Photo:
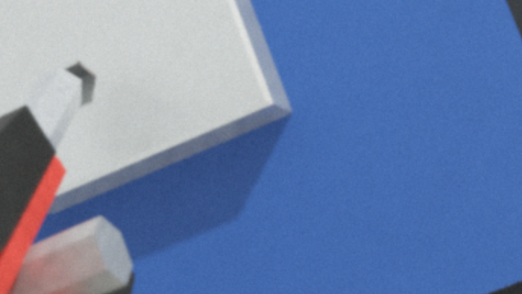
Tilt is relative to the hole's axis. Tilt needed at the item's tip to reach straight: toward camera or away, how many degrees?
Toward, 20°
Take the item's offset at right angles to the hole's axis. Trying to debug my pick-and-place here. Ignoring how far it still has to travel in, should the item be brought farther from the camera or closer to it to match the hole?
Farther
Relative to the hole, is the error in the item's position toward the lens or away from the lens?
Toward the lens
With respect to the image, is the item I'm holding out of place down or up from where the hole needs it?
down
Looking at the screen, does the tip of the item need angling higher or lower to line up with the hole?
Lower
